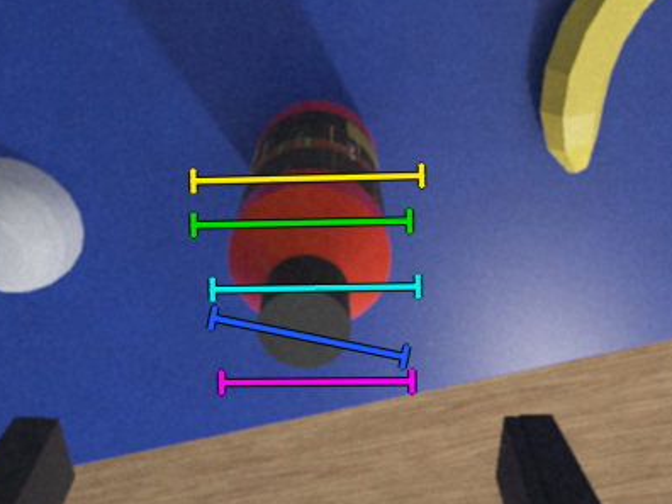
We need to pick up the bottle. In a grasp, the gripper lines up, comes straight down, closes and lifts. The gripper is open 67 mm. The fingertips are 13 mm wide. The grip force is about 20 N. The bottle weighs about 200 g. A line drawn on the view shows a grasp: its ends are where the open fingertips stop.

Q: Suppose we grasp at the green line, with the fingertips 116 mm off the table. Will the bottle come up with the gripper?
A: No
